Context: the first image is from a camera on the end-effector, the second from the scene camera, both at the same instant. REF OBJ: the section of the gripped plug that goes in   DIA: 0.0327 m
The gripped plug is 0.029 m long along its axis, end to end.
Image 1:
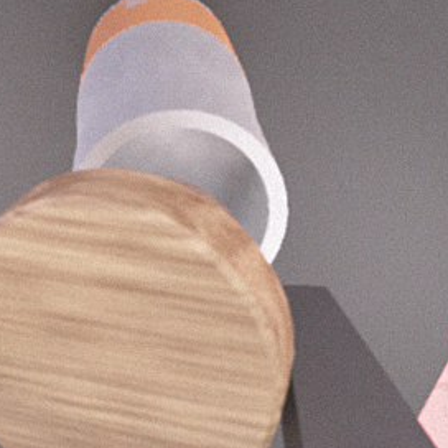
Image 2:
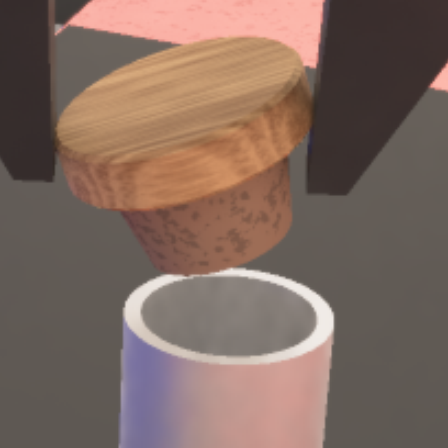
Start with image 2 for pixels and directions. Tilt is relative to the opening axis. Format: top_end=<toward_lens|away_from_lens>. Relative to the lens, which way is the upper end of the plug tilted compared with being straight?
top_end=toward_lens
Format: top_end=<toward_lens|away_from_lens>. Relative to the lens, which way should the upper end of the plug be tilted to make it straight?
top_end=away_from_lens
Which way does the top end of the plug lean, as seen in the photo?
Left
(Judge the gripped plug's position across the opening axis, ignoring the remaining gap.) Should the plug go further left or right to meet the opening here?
right
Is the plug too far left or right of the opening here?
left
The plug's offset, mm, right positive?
-2 mm
